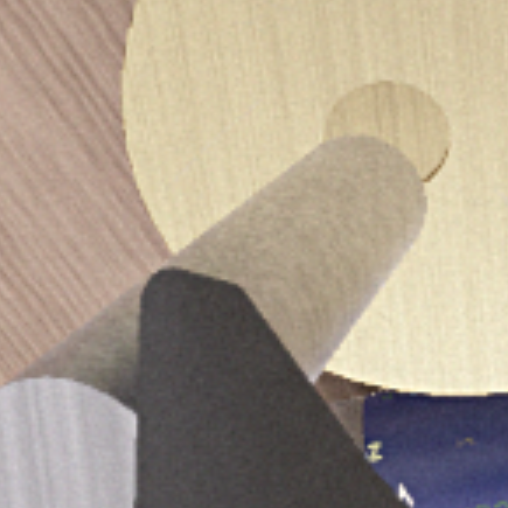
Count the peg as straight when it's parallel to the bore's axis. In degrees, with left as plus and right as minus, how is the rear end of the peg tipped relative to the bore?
+12°
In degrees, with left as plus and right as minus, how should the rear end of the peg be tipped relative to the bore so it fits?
-12°
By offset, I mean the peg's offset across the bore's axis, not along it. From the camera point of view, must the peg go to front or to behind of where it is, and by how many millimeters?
To behind, 2.2 mm
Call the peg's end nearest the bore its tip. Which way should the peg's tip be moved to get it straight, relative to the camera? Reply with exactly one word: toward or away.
toward
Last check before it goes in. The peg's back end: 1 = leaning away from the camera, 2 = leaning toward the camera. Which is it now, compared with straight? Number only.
2
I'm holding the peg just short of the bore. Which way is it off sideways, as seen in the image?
Left.
